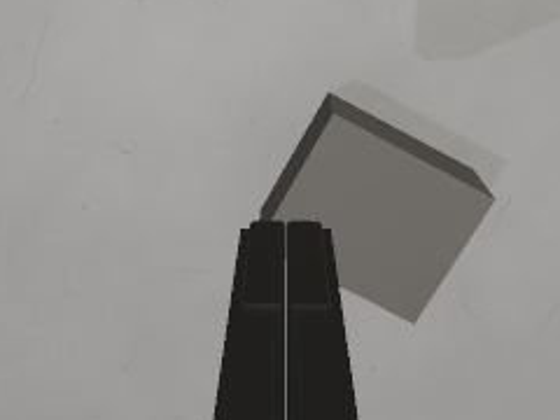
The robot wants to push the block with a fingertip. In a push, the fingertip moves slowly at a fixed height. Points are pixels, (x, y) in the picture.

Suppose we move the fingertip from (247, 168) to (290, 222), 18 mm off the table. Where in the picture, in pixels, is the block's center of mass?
(370, 204)

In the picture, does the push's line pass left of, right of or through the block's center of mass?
Left of it

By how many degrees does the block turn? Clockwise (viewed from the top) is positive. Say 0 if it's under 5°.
-24
